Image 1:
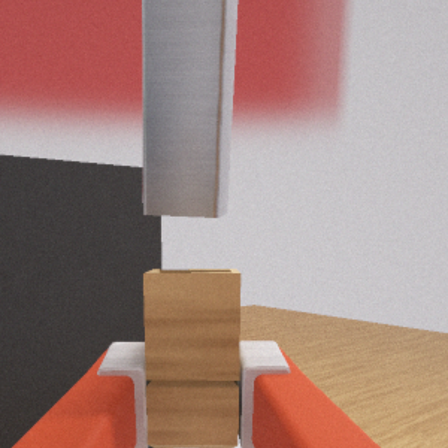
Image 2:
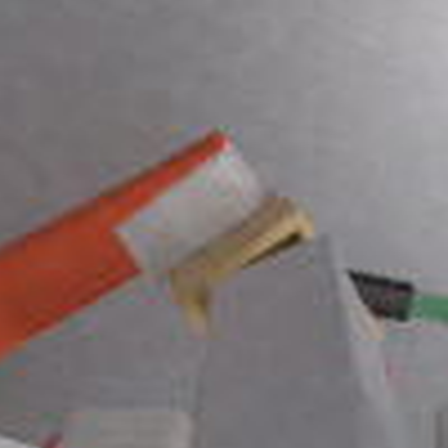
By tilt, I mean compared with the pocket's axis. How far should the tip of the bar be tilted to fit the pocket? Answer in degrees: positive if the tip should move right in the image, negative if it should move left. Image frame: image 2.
-5.1°
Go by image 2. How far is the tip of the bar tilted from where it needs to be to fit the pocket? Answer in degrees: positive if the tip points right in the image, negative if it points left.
+5.1°
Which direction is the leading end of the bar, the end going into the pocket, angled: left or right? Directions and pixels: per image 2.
right
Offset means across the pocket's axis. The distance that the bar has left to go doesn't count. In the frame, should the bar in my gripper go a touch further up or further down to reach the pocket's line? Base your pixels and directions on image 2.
down
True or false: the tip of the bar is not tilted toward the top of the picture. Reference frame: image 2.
False
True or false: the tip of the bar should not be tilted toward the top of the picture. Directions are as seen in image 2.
True
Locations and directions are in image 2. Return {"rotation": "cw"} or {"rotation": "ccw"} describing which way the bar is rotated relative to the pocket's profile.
{"rotation": "cw"}
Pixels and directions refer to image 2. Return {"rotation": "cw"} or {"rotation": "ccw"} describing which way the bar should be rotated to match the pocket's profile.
{"rotation": "ccw"}
